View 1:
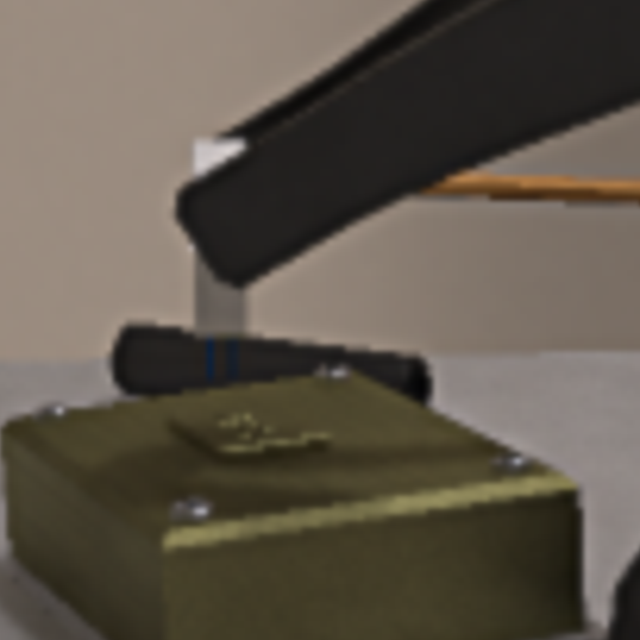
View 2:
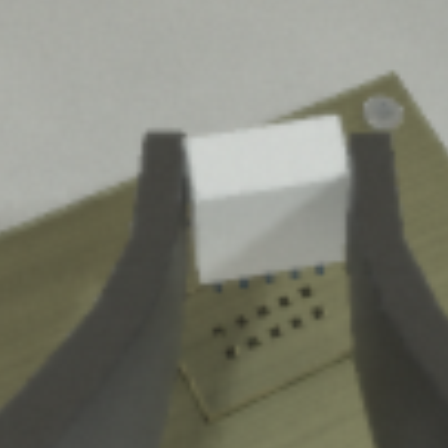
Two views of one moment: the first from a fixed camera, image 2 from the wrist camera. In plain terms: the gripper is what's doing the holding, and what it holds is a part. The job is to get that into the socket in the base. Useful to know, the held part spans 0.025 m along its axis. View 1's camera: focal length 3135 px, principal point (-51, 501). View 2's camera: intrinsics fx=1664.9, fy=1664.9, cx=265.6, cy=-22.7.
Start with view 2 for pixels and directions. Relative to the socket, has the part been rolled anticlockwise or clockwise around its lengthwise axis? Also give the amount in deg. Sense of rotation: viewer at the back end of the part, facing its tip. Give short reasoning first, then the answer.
Across its tip, its midline runs from (212, 277) to (320, 258)
Matched to the socket, that would run from (218, 292) to (314, 243)
So it's rolled about 18° clockwise
Final answer: clockwise, 18°
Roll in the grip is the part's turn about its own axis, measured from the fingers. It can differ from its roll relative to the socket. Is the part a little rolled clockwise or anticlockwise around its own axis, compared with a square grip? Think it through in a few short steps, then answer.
Across its tip, its midline runs from (212, 277) to (320, 258)
Square in the fingers, that would run from (211, 267) to (321, 268)
So it's rolled about 10° anticlockwise
Final answer: anticlockwise
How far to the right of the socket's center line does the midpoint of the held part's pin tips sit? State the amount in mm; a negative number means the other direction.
-1.7
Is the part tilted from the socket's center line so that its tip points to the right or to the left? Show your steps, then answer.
Tip at (266, 267)
20 mm back along its center line: (267, 180)
If it were straight, that would be at (294, 168)
The difference has a component of 23.1 px to the left
At about 11.21 px/mm, that's 23.1 / 11.21 = 2.1 mm
Its back end leans asin(2.1 / 20) = 6° that way, so its tip points to the right
Final answer: right
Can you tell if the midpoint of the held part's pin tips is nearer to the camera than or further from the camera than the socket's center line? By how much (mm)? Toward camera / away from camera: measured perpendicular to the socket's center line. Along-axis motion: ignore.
further, 1.8 mm
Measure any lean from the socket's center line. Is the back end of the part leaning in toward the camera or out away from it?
toward
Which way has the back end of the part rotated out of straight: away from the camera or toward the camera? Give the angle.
Toward the camera, 6°
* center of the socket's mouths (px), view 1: (245, 424)
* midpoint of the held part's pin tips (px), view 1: (221, 364)
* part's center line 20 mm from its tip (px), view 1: (218, 199)
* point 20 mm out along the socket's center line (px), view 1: (235, 256)
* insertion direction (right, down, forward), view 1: [0.08, 0.97, 0.24]
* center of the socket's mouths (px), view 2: (269, 321)
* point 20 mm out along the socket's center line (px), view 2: (296, 229)
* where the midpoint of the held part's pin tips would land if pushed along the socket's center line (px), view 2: (257, 300)
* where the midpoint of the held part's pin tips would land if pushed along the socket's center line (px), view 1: (225, 427)
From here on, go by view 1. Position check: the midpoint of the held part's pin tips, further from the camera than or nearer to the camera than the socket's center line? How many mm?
nearer, 0.8 mm
